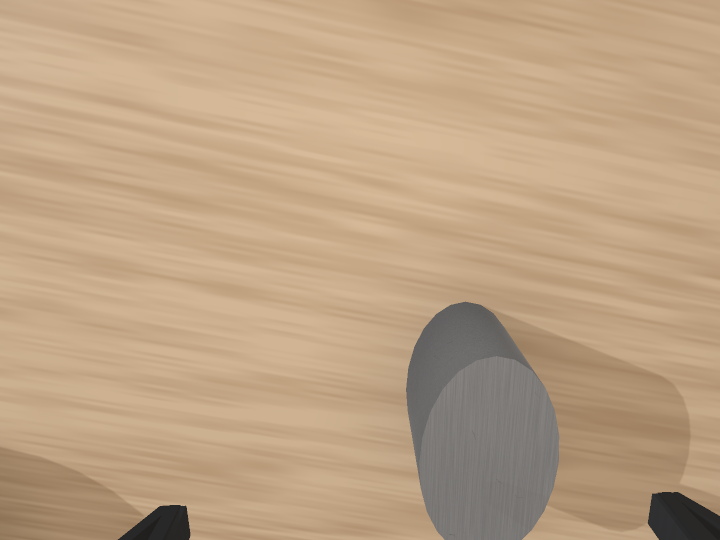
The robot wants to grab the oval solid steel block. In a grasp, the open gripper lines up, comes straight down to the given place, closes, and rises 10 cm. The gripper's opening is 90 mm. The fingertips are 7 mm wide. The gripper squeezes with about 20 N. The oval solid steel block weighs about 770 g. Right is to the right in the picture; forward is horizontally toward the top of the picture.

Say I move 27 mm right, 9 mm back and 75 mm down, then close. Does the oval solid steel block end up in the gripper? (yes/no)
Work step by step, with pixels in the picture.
Open fingertips: (338, 379) and (607, 372)
Their height above the table: 19 mm
Way in: clear.
The fingers overlap it by 26 mm from their tips.
Width at the pads: 38 mm
Once gripped, the pads press on it about 15° from head-on.
Weight: about 770 g
Center of mass: (473, 421), 15 mm horizontally from the middle of where it's gripped
The pads can hold that.
Answer: yes
